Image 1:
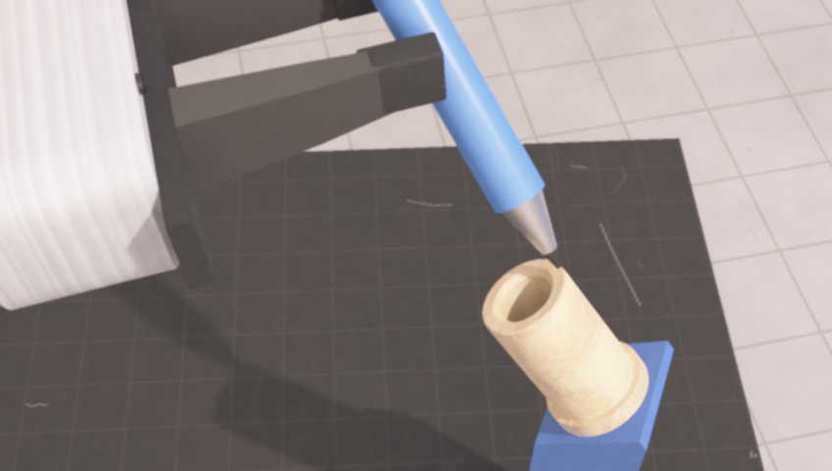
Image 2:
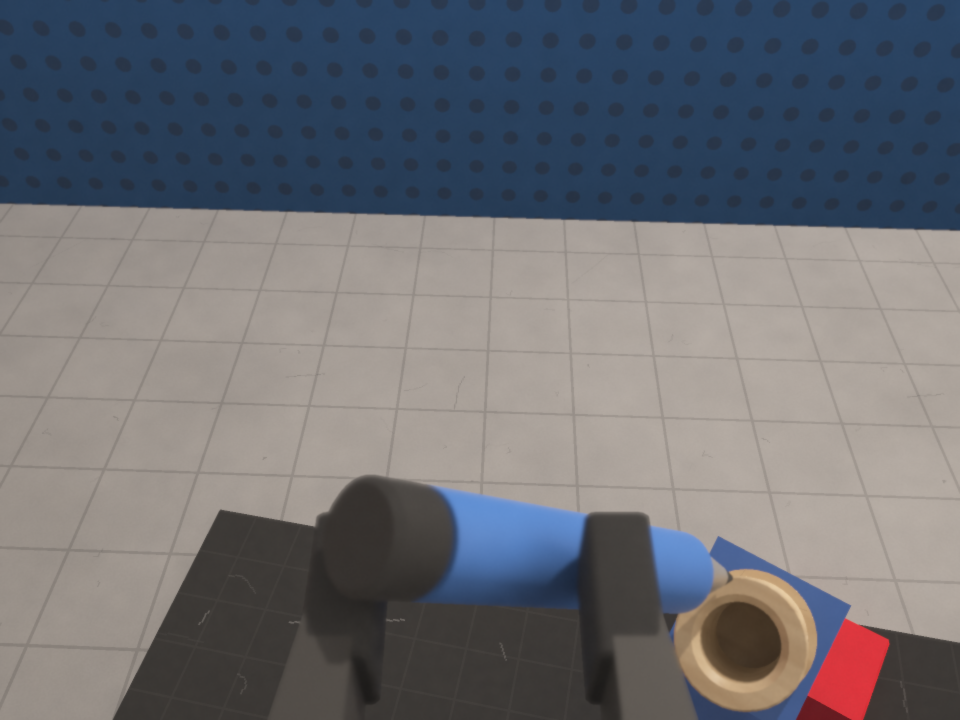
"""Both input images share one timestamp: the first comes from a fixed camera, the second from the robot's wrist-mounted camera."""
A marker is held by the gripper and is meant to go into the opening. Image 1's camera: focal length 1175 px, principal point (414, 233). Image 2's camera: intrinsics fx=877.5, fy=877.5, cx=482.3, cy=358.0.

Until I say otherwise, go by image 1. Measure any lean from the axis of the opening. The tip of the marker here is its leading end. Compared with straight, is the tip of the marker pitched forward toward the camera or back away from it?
The tip is pitched forward toward the camera.

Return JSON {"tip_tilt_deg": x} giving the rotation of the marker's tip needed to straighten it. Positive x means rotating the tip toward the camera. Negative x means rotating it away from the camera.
{"tip_tilt_deg": -20}

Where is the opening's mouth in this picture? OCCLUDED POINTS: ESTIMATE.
(522, 295)

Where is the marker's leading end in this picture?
(559, 267)

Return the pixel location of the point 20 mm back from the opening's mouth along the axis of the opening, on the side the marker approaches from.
(483, 246)

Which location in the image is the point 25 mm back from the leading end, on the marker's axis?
(513, 186)

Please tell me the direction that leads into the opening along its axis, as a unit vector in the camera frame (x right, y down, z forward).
[0.55, 0.65, 0.53]

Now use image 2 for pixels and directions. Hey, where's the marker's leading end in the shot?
(729, 577)

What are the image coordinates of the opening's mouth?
(739, 642)

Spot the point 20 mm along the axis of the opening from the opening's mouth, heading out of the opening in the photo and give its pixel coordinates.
(731, 649)

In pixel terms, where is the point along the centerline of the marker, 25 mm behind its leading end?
(666, 570)

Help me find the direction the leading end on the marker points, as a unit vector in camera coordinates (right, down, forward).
[0.65, 0.23, 0.72]

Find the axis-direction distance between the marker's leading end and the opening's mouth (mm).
2 mm

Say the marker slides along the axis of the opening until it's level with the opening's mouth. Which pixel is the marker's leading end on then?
(730, 577)

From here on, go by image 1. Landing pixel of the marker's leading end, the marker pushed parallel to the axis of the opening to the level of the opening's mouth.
(562, 271)

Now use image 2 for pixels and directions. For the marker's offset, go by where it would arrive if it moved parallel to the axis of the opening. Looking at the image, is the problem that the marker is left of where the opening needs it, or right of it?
It's left of it.

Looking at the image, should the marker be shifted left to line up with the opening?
No

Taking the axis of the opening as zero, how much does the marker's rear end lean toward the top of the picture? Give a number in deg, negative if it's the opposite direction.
2

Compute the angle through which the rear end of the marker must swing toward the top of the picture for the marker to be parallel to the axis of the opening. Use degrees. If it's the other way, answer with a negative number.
-2
